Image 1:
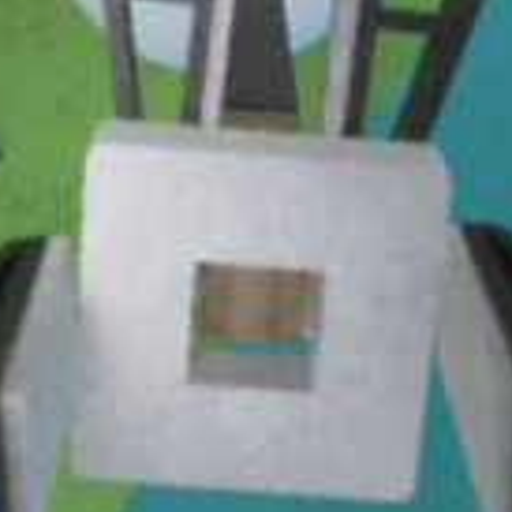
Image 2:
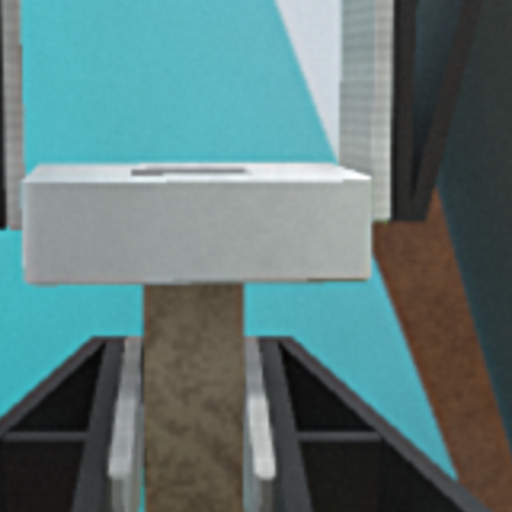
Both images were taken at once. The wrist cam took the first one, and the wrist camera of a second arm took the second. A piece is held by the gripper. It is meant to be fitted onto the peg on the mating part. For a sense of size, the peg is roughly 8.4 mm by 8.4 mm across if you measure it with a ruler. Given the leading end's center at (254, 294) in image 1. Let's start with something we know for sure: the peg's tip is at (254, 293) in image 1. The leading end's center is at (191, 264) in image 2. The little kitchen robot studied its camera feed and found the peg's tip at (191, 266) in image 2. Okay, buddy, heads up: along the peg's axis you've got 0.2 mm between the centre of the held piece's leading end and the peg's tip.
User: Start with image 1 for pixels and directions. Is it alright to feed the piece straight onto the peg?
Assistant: Yes. It's lined up and straight, so push it straight on.
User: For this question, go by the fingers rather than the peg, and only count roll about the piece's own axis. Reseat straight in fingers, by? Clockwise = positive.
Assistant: -6°
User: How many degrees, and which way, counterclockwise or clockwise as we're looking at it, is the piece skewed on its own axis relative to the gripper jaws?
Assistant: 6 degrees clockwise
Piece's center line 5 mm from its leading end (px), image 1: (255, 315)
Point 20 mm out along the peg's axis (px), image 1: (257, 387)
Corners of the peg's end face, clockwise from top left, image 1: (206, 239), (311, 247), (301, 346), (198, 338)
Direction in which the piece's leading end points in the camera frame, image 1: [0.00, -0.32, 0.95]
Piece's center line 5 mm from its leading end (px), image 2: (190, 205)
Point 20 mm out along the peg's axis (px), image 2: (189, 24)
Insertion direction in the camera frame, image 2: [0.01, 0.98, 0.19]
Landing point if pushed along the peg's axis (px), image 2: (191, 266)
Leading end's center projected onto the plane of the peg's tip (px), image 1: (254, 294)
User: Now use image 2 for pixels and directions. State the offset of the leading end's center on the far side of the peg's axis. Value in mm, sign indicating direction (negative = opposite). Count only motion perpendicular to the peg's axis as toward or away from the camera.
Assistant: 0.1
